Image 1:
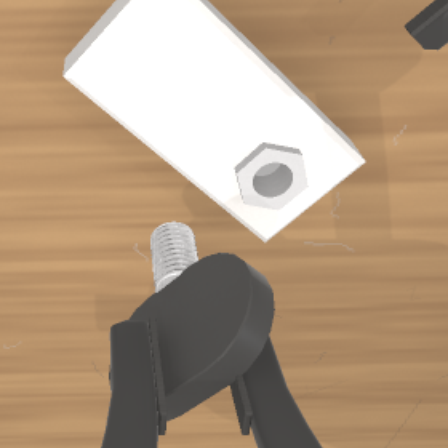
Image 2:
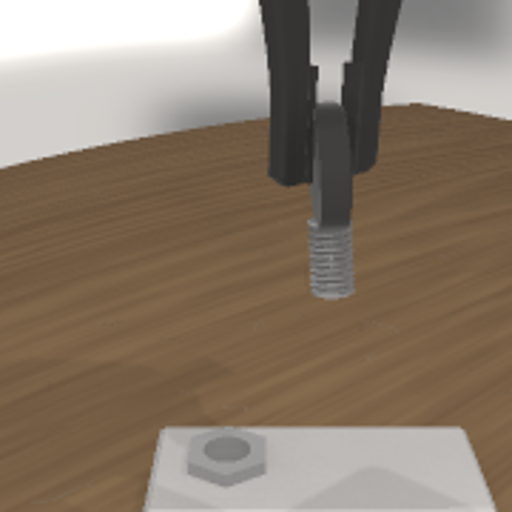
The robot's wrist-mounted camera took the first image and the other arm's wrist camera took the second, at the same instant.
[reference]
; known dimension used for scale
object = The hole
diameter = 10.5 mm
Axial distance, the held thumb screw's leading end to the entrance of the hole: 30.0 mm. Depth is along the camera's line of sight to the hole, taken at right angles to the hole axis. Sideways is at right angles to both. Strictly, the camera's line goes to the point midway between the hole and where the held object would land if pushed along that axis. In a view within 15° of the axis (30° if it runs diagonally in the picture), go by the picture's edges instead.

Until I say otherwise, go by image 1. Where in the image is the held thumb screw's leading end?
x=172, y=238
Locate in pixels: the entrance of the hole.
x=272, y=180
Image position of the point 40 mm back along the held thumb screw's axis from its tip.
x=191, y=385
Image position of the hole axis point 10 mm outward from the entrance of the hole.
x=281, y=200
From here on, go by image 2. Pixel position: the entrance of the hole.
x=227, y=449
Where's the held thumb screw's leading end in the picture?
x=332, y=292
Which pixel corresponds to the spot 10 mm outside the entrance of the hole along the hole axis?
x=225, y=410
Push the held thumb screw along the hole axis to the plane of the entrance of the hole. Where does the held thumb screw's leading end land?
x=327, y=408
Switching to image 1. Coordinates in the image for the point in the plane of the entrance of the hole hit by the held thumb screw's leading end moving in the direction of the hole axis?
x=161, y=171
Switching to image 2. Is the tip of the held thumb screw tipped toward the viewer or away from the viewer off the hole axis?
Toward
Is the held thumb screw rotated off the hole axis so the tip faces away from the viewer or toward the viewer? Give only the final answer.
Toward
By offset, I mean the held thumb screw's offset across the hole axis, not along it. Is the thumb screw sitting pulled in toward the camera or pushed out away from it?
Pushed out away from the camera, 18.0 mm.
